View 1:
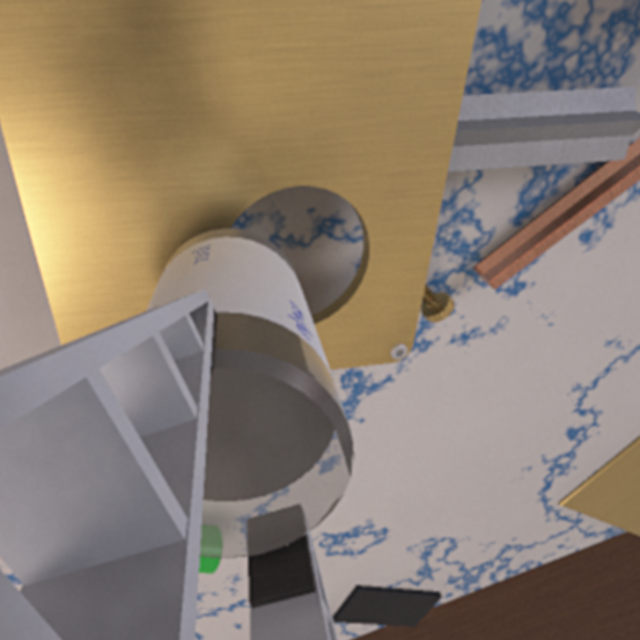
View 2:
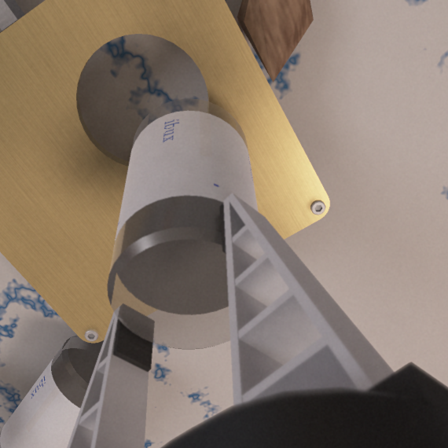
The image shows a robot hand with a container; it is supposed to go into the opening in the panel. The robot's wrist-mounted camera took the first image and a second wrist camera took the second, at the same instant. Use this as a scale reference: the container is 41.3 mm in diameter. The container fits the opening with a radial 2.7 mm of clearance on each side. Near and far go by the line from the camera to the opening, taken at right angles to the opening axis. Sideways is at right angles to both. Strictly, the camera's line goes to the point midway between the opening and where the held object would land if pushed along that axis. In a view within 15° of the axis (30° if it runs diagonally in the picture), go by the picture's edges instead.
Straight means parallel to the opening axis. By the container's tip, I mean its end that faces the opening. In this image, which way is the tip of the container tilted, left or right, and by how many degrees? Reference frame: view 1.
Right, 4 degrees
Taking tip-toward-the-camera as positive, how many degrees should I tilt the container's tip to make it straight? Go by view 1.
9 degrees
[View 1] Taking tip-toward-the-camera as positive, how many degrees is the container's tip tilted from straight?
-9 degrees
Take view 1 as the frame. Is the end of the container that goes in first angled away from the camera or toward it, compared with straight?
away
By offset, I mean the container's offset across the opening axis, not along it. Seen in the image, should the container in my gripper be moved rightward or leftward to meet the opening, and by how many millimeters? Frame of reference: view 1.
Rightward, 22.1 mm
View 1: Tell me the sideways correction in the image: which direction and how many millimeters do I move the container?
Right, 22.1 mm
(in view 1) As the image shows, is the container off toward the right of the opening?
No
